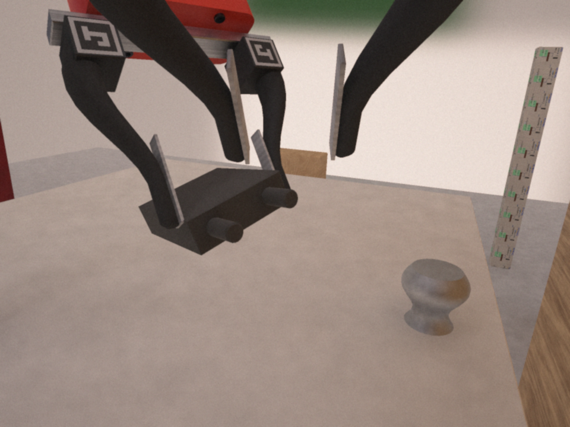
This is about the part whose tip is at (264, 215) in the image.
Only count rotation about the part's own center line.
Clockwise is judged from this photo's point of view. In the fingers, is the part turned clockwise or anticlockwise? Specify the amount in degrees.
anticlockwise, 18.4 degrees
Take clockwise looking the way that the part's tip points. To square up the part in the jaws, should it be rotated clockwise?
no
